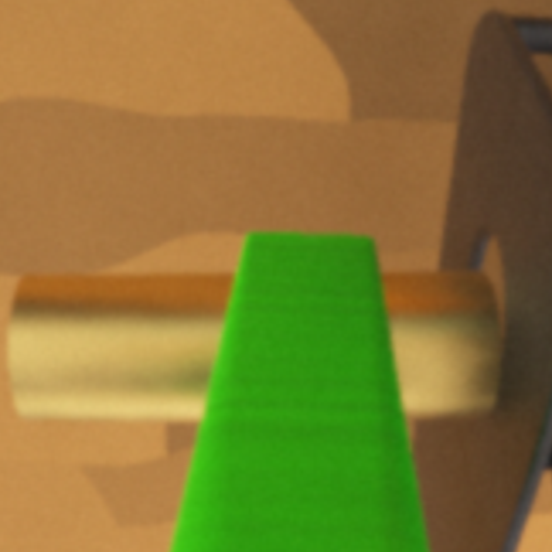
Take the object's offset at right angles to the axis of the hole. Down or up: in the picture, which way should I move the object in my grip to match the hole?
up
